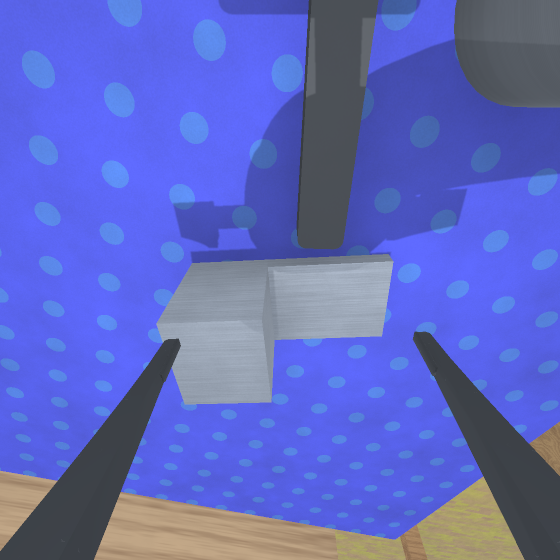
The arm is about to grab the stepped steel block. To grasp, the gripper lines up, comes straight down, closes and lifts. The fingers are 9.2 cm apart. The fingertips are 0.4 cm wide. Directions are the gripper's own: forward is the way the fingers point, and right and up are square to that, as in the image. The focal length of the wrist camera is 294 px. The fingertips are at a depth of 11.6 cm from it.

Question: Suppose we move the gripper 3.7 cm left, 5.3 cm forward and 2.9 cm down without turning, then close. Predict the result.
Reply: It's held firmly, and lifts cleanly.

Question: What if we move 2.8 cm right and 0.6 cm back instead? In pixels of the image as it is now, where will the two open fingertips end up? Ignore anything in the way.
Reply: (247, 350) and (496, 343)

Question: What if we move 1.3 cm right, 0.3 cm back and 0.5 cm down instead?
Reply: (213, 355) and (448, 348)

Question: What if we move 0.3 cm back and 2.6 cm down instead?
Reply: (191, 392) and (405, 387)

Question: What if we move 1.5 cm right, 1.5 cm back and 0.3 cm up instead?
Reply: (206, 364) and (476, 357)
